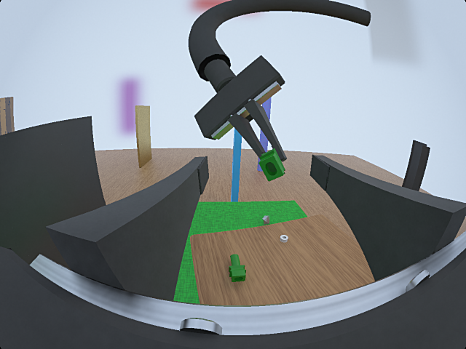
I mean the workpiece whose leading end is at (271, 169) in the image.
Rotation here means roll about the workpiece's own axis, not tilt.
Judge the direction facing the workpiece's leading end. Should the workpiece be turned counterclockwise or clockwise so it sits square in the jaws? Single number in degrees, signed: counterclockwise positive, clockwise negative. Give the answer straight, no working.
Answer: 9
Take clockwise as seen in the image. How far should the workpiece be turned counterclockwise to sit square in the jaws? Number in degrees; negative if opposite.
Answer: 9
